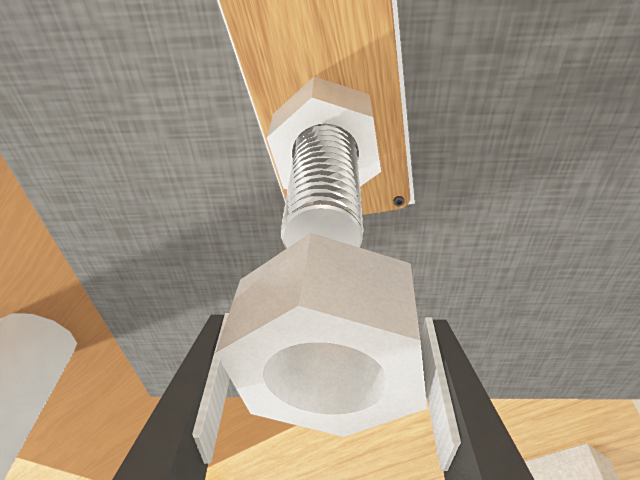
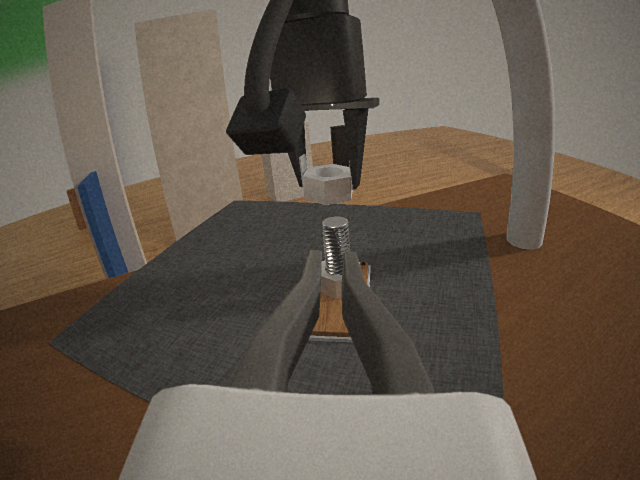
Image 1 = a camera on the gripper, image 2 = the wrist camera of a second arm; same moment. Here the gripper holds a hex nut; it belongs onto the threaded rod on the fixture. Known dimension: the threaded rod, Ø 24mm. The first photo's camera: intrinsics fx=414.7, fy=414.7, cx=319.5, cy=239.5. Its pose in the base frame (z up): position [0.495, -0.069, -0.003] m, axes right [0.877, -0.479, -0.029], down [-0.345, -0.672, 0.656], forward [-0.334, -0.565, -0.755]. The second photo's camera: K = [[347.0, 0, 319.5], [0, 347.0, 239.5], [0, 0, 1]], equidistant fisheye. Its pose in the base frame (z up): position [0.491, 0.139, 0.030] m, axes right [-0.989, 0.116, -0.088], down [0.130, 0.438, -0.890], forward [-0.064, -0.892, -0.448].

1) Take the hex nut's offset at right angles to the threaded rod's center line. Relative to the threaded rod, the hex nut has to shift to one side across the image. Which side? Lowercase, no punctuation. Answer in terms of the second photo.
right
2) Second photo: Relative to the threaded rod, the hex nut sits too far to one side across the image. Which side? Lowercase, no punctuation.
left
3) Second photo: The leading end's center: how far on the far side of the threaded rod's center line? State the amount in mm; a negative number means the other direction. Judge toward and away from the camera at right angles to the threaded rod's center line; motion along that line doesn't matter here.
0.3
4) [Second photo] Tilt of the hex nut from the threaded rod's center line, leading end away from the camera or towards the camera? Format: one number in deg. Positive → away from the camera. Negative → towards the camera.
3.4
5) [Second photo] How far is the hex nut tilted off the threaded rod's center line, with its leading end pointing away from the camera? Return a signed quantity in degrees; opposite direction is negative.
3.4
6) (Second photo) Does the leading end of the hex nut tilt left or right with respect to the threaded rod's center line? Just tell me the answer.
left
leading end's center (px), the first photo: [331, 305]
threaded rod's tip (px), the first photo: [322, 238]
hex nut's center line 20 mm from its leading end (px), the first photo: [325, 379]
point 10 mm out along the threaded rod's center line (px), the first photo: [321, 263]
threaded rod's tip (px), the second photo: [335, 221]
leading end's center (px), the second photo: [329, 194]
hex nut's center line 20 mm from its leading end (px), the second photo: [328, 172]
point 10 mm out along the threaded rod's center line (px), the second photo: [334, 210]
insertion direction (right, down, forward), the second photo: [0.09, 0.89, 0.45]
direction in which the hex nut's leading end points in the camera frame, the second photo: [0.05, 0.86, 0.50]
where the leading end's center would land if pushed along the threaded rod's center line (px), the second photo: [331, 221]
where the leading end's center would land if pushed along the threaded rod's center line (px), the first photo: [332, 236]
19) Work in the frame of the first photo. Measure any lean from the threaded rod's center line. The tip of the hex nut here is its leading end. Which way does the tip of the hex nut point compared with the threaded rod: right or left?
Right
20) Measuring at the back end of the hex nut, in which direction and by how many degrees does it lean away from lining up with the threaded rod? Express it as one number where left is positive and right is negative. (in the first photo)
+3.3°
